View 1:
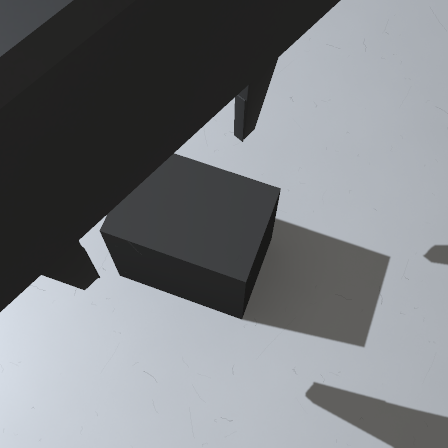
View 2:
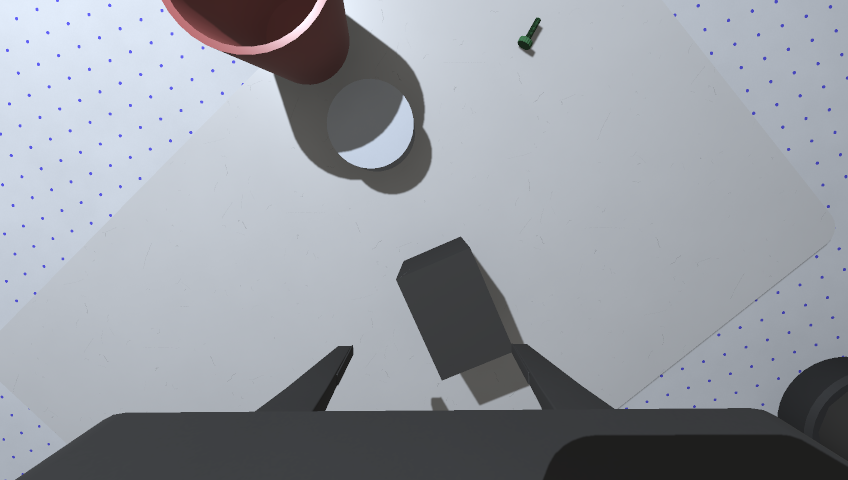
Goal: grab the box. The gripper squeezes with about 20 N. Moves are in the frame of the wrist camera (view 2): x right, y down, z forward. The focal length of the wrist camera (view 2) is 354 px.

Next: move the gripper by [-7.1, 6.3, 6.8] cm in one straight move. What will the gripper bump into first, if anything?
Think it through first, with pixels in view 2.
Path of the gripper's tip: [432, 348] to [323, 411]
Height above the table: 9.4 cm to 3.5 cm
Nothing is in the way.
Answer: Nothing

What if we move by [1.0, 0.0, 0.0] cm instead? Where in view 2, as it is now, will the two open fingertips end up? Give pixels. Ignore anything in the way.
[373, 349] and [531, 348]

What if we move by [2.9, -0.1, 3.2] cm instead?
[416, 329] and [549, 328]

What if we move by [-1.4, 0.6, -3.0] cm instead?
[301, 389] and [493, 387]

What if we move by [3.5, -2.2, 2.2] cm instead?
[426, 295] and [566, 293]
